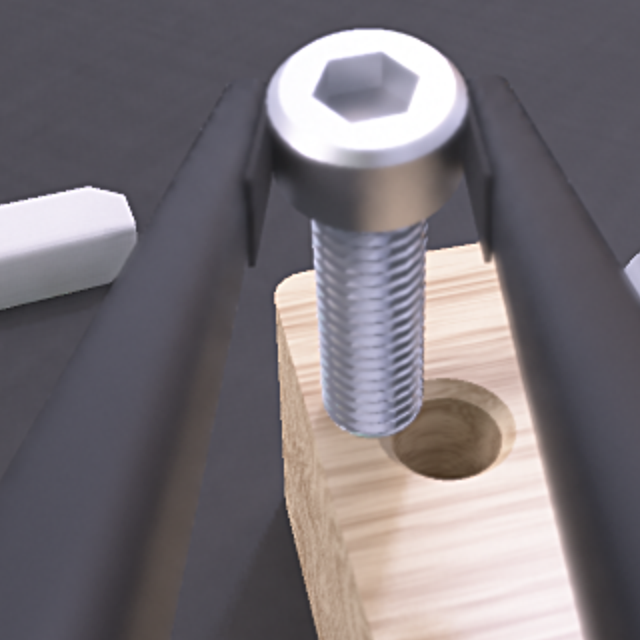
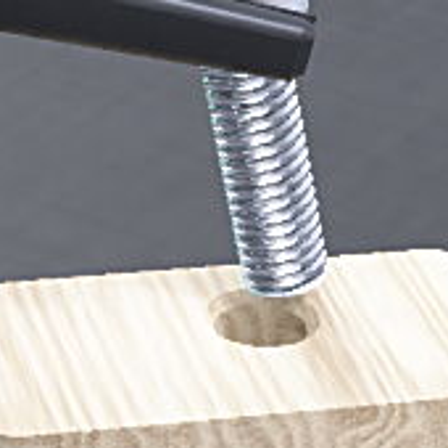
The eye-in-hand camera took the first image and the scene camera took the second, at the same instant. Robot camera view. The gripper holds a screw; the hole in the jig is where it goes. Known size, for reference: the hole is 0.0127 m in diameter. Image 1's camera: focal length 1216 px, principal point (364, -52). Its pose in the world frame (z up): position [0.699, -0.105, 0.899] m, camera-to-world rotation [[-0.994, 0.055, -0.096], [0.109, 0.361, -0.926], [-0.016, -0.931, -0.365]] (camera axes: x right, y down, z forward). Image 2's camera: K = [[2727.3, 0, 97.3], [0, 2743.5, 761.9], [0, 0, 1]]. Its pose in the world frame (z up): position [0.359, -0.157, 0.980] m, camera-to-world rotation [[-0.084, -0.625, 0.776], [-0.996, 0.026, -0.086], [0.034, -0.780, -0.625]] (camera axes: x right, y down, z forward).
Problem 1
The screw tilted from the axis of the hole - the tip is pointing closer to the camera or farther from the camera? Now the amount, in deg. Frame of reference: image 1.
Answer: farther, 14°
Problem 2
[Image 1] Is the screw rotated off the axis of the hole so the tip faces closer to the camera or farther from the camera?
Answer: farther
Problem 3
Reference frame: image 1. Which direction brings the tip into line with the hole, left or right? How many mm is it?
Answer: right, 8.4 mm
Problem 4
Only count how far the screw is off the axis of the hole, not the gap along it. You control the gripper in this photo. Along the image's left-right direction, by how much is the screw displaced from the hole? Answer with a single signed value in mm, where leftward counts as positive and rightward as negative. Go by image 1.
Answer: +8.4 mm
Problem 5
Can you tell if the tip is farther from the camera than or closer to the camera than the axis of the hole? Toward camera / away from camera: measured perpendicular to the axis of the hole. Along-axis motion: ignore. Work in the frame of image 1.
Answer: farther
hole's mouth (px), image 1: (446, 426)
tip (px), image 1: (372, 395)
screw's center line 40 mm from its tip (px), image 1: (367, 145)
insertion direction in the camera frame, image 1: [0.02, 0.93, 0.36]
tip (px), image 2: (286, 278)
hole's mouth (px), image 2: (261, 317)
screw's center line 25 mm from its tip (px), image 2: (254, 110)
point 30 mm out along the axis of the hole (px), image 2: (278, 109)
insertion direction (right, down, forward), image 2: [-0.03, 0.78, 0.62]
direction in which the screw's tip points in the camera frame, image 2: [0.21, 0.77, 0.61]
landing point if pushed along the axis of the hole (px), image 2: (285, 288)
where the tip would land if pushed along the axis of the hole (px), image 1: (372, 405)
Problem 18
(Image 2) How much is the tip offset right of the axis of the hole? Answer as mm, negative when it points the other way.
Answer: +3.0
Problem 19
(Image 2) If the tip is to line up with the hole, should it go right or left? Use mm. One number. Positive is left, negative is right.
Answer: +3.0
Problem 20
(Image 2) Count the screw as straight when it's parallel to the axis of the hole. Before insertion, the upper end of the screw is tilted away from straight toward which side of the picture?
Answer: Left
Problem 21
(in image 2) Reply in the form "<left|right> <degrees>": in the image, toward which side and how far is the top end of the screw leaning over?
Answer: left 14
